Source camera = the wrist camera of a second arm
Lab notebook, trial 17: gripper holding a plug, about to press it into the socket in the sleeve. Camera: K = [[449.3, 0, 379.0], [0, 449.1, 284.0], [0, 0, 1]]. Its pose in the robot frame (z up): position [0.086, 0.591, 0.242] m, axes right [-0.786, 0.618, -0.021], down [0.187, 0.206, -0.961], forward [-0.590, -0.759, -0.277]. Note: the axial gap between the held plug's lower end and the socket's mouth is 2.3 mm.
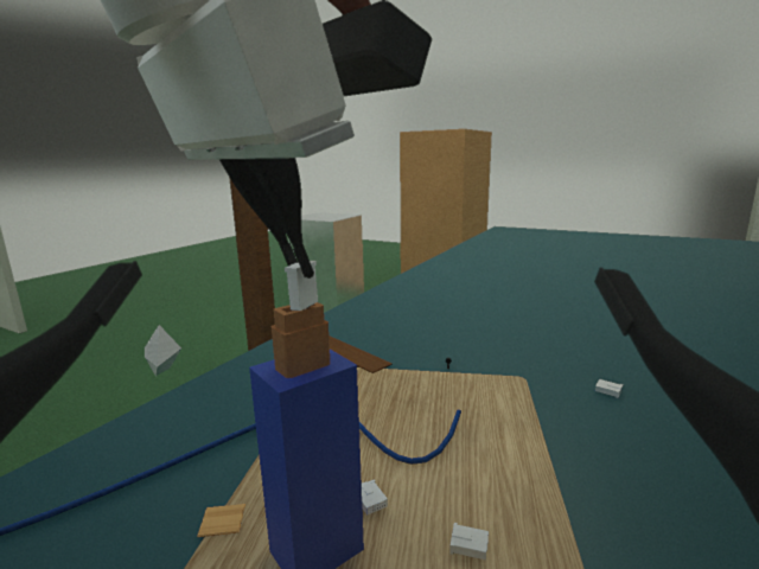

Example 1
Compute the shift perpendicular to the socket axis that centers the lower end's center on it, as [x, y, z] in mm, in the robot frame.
[0.3, -6.3, 0.0]

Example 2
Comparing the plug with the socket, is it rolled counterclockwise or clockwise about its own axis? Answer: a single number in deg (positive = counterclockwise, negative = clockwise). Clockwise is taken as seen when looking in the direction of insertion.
28

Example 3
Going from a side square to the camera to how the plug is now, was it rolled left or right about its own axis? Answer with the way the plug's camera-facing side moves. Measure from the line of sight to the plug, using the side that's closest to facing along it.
Left

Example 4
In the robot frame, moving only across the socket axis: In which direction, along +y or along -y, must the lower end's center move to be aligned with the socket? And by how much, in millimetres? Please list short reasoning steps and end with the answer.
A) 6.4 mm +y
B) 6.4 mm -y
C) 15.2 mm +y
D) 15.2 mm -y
Move right ≈ -3.2 mm, along [-0.89, 0.46, 0.00]
Move to the far side ≈ 5.5 mm, along [-0.46, -0.89, 0.00]
y: -3.2 × 0.46 + 5.5 × -0.89 = -6.4 mm
Final answer: B

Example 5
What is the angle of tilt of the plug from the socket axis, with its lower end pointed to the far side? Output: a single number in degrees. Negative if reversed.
-3

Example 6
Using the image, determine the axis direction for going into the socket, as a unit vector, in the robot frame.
[0.00, 0.00, -1.00]

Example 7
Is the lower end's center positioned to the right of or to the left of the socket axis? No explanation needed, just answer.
Right

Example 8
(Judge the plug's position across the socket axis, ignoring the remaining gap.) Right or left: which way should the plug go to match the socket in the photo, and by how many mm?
Left, 3.2 mm

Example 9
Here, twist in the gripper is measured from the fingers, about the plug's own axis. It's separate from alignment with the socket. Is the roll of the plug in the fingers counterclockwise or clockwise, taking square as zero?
Counterclockwise

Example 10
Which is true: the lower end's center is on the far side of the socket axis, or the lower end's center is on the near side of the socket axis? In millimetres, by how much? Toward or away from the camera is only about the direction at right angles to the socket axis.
Near side, 5.5 mm
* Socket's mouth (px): [298, 307]
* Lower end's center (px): [304, 305]
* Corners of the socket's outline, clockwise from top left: [280, 309], [309, 302], [316, 305], [286, 312]
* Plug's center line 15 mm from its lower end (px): [302, 278]
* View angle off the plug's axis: 74°
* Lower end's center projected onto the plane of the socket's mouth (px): [305, 310]
